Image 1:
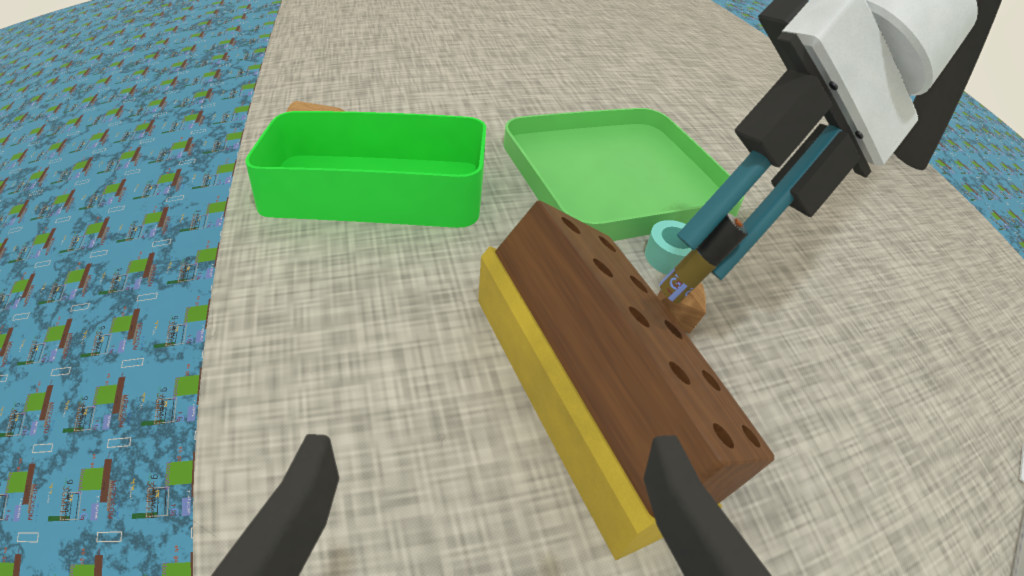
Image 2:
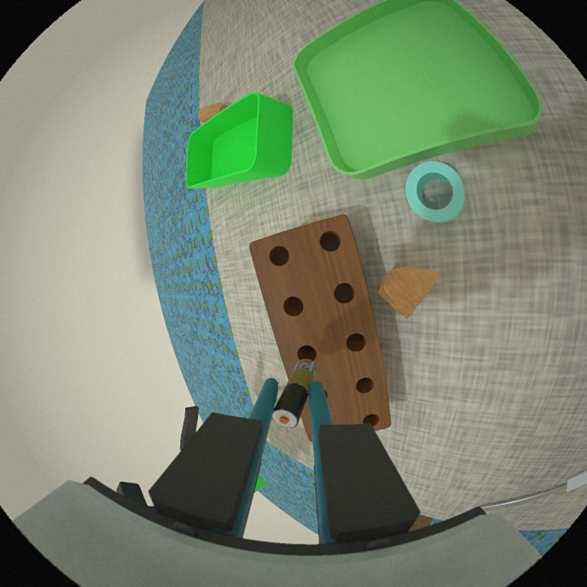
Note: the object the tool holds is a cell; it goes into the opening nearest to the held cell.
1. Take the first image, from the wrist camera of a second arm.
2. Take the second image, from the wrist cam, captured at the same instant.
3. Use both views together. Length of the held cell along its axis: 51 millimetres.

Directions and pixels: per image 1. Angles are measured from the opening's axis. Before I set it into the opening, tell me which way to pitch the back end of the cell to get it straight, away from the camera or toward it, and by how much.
Away from the camera by 10.9°

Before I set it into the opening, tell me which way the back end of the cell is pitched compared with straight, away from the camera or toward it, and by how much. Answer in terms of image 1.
Toward the camera by 10.9°

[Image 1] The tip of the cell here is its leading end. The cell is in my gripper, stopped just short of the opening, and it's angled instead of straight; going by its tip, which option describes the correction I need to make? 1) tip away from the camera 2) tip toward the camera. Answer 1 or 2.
2

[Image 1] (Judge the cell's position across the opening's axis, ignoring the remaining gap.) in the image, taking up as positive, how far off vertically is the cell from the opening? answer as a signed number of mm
-2.5 mm

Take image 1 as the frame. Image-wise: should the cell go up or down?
Up
